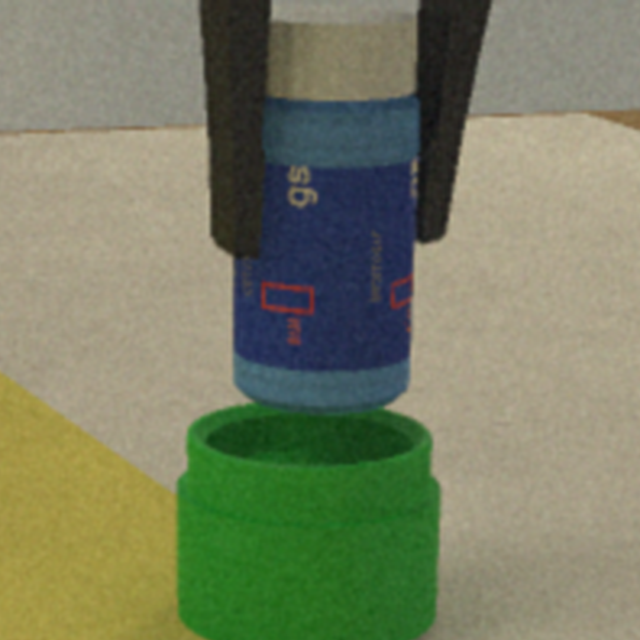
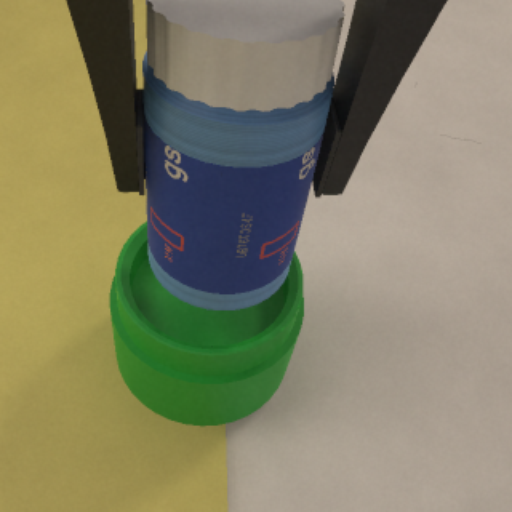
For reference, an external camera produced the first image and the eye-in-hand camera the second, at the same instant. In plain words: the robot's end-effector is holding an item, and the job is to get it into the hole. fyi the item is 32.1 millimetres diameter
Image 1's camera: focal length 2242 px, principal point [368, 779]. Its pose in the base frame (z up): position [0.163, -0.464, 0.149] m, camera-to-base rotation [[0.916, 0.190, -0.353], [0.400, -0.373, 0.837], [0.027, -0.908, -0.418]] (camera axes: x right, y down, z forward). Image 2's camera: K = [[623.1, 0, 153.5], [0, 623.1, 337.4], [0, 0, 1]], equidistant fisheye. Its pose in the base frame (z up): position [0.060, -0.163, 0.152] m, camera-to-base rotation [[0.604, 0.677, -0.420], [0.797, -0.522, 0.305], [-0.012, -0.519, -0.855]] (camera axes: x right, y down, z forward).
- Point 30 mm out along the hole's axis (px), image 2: [219, 181]
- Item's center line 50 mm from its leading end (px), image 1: [326, 108]
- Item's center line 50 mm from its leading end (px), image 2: [238, 72]
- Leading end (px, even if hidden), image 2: [219, 256]
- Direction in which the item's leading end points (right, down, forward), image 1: [-0.03, 0.91, 0.42]
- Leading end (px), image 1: [321, 393]
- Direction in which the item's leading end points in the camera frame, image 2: [0.01, 0.52, 0.85]
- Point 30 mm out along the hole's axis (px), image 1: [312, 267]
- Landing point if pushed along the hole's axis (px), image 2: [216, 276]
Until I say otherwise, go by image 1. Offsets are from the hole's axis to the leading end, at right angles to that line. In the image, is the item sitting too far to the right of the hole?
Yes
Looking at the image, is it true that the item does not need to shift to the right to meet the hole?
Yes
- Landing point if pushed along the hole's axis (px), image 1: [320, 432]
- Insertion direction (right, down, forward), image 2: [0.01, 0.52, 0.85]
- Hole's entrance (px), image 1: [309, 431]
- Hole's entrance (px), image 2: [210, 271]
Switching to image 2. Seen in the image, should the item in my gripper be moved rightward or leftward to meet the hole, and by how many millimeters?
Leftward, 1.7 mm
